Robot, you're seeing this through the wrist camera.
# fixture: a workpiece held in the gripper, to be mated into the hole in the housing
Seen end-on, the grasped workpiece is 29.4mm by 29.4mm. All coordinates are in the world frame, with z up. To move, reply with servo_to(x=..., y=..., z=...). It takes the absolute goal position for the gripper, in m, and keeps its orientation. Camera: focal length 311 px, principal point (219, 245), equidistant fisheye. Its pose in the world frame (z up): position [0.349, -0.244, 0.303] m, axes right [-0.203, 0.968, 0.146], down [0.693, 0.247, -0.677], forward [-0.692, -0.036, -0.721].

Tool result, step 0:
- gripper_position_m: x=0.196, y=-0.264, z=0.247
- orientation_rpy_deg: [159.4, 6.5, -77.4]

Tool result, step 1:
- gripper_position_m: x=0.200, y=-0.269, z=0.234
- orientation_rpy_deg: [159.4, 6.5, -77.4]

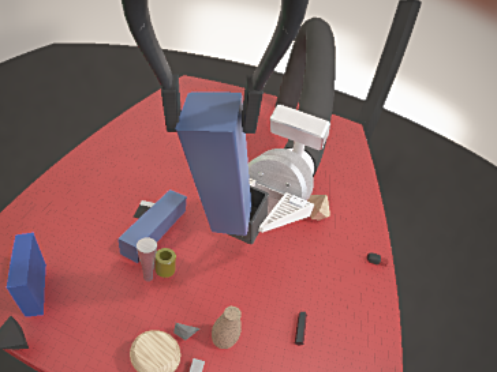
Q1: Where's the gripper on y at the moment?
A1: -0.269 m
